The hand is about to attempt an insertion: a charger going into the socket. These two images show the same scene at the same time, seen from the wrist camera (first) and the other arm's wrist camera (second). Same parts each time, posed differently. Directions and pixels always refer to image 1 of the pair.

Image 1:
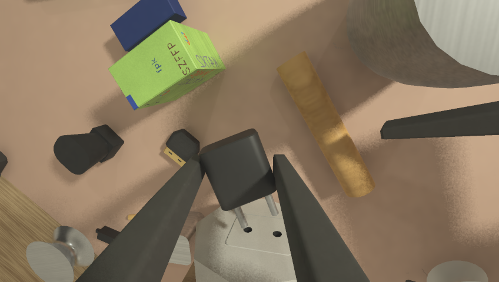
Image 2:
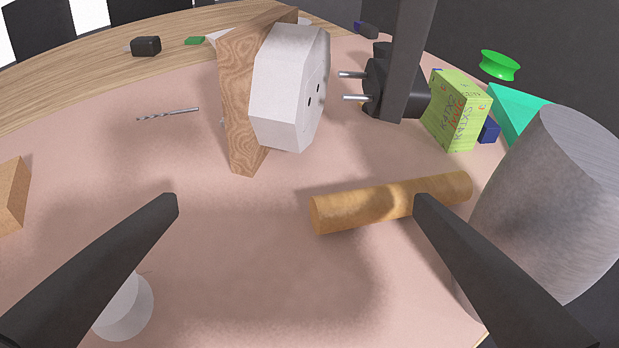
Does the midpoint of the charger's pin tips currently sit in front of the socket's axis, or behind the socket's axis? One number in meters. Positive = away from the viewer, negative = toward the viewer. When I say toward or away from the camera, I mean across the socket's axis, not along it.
-0.0095
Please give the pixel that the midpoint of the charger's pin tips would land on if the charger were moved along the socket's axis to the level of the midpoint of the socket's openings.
[259, 242]

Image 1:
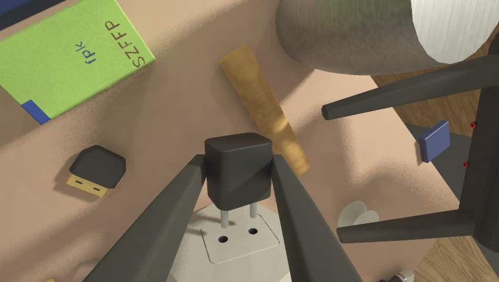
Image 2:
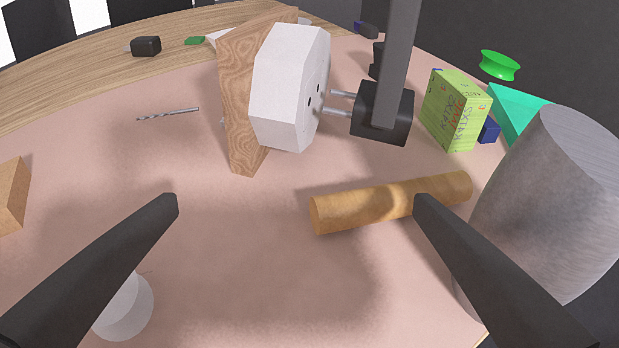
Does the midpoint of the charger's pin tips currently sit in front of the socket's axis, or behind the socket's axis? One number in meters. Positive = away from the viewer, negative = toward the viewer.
0.0018
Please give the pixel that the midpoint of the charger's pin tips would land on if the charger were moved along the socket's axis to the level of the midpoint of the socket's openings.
[239, 233]

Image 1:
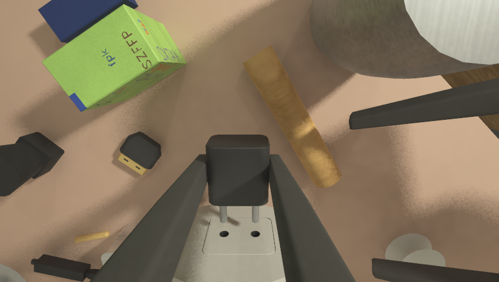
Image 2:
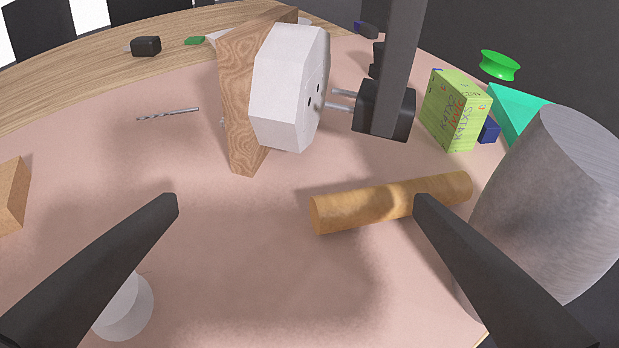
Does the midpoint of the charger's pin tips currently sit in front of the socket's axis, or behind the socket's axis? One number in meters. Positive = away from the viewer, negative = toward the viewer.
0.0000
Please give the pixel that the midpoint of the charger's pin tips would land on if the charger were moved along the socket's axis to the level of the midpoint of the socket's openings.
[239, 233]
